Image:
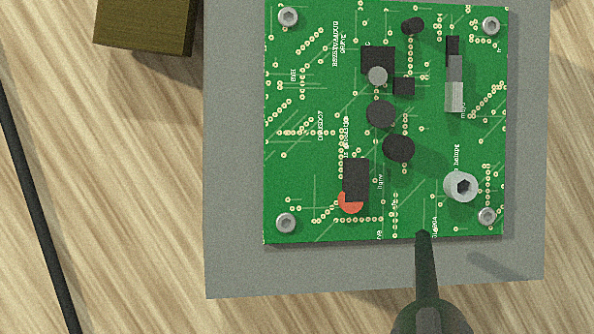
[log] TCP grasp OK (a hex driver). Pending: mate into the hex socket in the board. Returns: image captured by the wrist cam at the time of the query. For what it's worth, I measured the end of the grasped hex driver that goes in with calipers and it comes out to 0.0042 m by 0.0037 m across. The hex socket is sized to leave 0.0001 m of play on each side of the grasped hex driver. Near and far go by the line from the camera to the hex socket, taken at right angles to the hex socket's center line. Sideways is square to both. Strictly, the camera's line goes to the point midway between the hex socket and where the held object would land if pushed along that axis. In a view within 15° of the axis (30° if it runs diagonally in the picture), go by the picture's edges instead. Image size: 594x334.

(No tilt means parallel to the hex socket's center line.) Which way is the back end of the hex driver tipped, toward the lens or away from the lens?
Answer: Toward the lens
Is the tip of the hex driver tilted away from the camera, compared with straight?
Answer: Yes
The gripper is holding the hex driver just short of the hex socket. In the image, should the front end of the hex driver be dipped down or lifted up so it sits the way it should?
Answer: down
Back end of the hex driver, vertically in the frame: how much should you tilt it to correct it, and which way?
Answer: 7°, up
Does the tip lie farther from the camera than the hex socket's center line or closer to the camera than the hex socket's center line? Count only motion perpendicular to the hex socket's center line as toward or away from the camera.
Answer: Closer
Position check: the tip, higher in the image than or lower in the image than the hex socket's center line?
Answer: Lower
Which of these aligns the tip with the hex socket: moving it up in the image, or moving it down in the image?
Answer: Up
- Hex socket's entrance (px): (464, 187)
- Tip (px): (422, 236)
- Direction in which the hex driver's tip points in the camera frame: [0.02, -0.04, 1.00]
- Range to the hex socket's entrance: 19.2 cm
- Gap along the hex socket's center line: 2.4 mm
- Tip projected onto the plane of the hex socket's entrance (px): (419, 234)
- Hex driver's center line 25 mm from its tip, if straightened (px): (456, 258)
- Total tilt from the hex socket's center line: 17 degrees
